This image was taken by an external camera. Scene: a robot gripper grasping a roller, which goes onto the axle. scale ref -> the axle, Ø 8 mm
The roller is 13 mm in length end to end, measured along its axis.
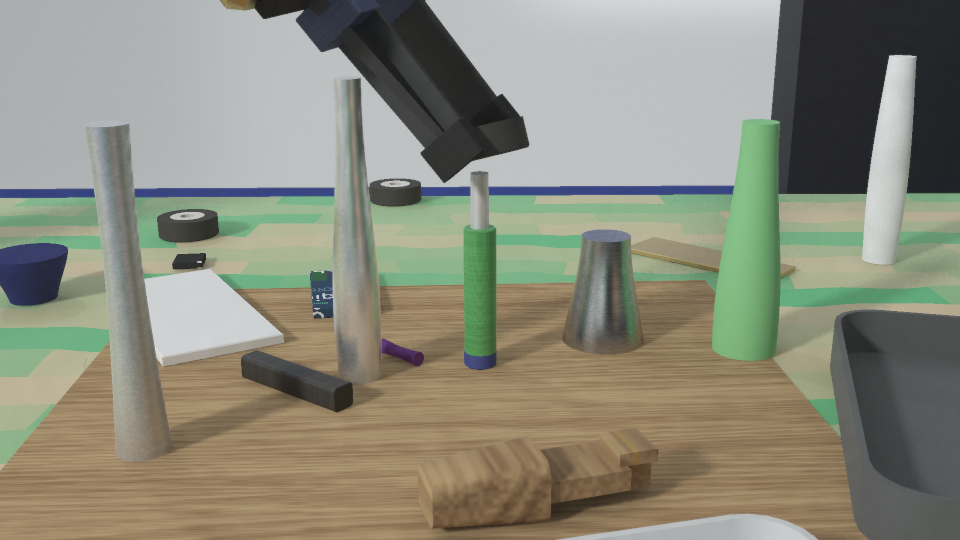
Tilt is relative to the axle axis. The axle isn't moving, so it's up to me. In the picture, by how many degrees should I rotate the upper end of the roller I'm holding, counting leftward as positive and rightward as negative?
-13°

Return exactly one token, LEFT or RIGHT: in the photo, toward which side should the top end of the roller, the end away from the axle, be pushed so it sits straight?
RIGHT

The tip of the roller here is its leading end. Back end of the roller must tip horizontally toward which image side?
Right

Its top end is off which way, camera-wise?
Away from the camera.

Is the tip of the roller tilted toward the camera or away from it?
toward

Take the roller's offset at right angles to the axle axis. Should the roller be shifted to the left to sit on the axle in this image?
Yes

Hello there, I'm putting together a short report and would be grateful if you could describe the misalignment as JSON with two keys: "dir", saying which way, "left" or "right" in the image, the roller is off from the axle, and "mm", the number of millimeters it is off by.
{"dir": "right", "mm": 2.6}

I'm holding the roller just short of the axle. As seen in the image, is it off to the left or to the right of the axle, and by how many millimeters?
To the right, 2.6 mm
